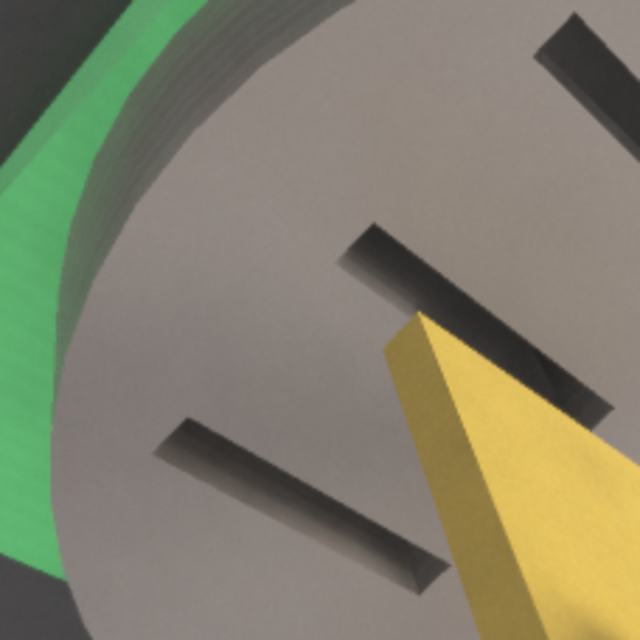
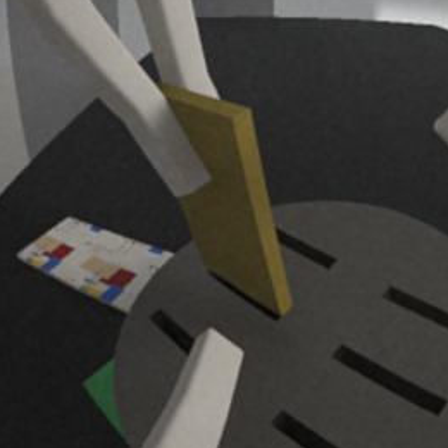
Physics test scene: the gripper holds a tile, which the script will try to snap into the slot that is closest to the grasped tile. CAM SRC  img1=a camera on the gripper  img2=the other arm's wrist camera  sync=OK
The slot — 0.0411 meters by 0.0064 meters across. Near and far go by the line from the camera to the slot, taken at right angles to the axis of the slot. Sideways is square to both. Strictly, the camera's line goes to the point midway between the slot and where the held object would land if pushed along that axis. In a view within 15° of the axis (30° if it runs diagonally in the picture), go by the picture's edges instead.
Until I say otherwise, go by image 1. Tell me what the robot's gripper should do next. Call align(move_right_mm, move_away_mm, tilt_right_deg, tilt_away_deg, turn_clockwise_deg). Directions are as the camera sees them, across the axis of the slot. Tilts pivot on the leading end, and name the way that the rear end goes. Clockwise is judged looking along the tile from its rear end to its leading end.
align(-0.9, -6.0, 0, 0, 1)
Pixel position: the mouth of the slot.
(486, 341)
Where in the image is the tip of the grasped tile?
(531, 418)
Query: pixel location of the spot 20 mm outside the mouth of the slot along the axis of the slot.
(531, 436)
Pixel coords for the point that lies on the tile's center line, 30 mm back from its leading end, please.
(611, 587)
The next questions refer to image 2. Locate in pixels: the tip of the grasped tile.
(245, 285)
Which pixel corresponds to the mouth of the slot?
(243, 290)
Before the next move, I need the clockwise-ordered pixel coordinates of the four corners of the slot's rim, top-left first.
(204, 271), (215, 262), (287, 310), (276, 322)
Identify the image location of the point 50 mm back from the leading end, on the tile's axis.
(210, 175)
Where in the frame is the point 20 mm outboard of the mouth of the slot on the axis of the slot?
(231, 256)
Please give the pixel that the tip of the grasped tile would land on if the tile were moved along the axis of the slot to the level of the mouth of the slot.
(250, 300)
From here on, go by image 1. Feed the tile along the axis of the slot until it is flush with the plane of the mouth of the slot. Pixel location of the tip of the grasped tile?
(511, 376)
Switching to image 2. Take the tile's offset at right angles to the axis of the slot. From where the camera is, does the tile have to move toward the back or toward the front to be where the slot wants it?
back
